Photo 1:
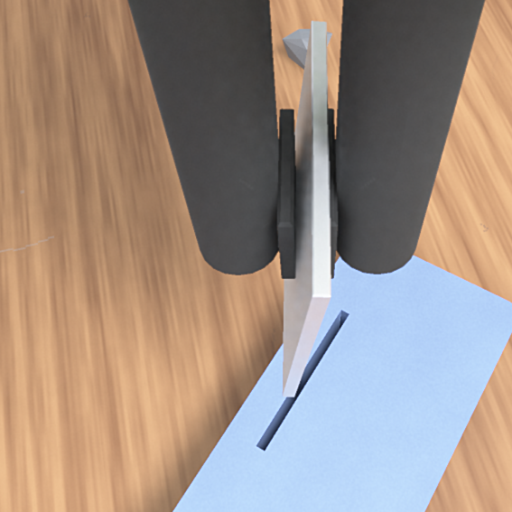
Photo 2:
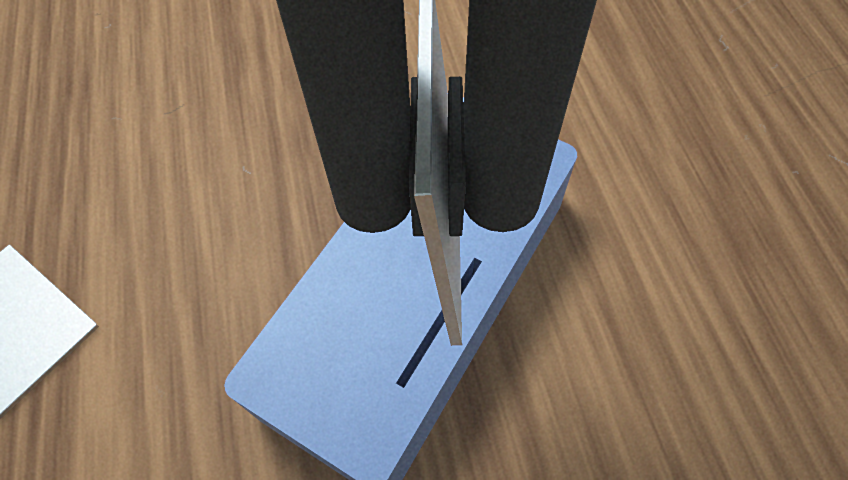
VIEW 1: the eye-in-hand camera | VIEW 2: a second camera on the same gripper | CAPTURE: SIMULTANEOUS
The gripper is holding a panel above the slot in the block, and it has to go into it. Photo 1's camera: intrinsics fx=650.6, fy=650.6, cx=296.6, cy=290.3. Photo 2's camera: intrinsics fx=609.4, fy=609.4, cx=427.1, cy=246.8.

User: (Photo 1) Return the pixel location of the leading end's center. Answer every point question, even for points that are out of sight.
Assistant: [289, 291]
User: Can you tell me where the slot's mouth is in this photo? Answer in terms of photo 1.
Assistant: [305, 376]
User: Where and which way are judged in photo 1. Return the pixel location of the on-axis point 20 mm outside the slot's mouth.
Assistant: [304, 348]
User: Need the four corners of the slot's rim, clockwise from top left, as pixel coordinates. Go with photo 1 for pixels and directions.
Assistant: [341, 309], [349, 314], [264, 451], [255, 446]
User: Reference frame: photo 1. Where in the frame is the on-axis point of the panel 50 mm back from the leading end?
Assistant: [319, 148]
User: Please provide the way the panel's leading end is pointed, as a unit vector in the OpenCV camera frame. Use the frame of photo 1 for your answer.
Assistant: [-0.09, 0.39, 0.92]
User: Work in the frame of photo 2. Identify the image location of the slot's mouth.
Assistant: [441, 319]
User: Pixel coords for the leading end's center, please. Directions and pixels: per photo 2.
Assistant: [454, 251]
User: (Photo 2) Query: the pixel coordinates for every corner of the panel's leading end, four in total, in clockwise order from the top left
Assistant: [448, 172], [458, 171], [462, 345], [450, 346]
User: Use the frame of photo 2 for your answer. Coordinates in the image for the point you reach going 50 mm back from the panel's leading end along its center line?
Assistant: [425, 79]
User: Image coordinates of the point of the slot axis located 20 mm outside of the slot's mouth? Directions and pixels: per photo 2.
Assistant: [441, 291]
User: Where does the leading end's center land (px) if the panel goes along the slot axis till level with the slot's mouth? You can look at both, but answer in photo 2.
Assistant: [451, 325]
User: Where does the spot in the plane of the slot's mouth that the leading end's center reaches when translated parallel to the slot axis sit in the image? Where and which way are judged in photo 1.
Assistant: [294, 370]
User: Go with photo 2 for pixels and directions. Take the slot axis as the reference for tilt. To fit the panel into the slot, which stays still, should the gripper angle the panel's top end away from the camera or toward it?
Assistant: Angle the top end 4 degrees toward the camera.
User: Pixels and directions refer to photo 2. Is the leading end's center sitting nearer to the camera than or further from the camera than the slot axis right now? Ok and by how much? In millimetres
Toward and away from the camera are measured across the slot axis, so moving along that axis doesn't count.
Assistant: nearer, 1.7 mm
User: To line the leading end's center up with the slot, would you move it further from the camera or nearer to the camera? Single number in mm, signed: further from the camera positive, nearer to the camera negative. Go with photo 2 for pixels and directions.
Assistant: 1.7
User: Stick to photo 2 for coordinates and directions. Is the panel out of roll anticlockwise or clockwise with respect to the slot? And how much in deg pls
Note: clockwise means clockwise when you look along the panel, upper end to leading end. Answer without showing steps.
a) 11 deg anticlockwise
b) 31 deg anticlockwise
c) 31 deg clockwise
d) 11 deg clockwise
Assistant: b
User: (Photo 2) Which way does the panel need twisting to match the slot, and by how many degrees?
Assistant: Clockwise, 31°
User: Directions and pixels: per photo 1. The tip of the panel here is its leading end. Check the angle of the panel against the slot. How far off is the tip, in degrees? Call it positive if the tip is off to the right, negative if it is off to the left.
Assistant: -6°
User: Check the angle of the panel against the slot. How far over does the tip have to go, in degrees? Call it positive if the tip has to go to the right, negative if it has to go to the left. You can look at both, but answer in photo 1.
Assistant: +6°
